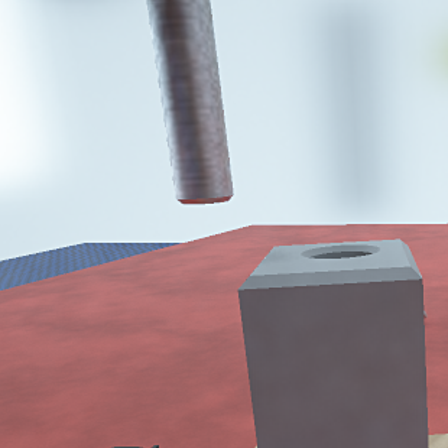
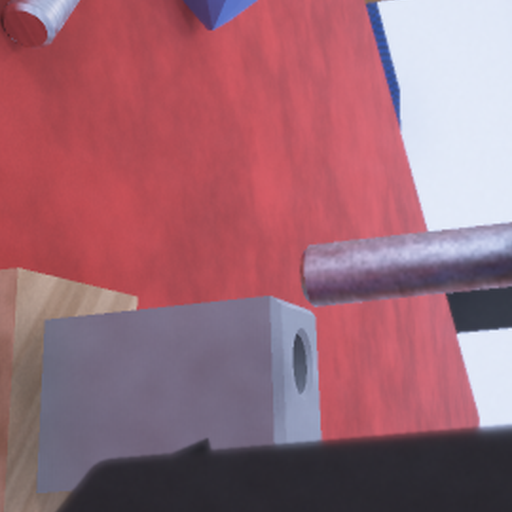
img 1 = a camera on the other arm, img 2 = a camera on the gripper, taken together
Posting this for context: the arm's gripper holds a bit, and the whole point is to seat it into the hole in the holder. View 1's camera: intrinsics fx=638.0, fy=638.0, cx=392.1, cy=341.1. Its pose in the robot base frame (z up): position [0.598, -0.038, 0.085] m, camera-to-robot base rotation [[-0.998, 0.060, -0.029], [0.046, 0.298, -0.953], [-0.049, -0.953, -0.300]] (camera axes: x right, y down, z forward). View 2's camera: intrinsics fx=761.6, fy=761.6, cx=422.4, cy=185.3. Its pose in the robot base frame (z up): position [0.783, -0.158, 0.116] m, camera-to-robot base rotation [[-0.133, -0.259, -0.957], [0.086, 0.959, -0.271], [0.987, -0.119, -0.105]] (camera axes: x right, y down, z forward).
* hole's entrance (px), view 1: (341, 251)
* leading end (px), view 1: (205, 202)
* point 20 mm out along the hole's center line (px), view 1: (333, 150)
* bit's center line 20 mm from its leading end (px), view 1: (193, 106)
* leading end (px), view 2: (307, 276)
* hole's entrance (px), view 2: (303, 363)
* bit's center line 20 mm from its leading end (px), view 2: (404, 265)
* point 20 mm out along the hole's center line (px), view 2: (386, 355)
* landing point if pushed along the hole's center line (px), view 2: (258, 281)
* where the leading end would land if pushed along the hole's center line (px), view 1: (211, 247)

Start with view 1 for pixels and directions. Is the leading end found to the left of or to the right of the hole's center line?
left

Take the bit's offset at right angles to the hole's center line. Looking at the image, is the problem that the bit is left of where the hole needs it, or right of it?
It's left of it.

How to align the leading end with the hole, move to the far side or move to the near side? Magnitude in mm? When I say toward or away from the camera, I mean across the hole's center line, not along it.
near side, 19.6 mm

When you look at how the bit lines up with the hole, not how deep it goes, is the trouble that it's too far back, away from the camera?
Yes

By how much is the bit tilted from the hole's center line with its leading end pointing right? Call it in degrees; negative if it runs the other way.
0.0

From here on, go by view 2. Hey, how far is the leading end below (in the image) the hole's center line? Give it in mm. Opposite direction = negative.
-18.6

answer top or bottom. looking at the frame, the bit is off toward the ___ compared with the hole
top

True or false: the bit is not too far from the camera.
True
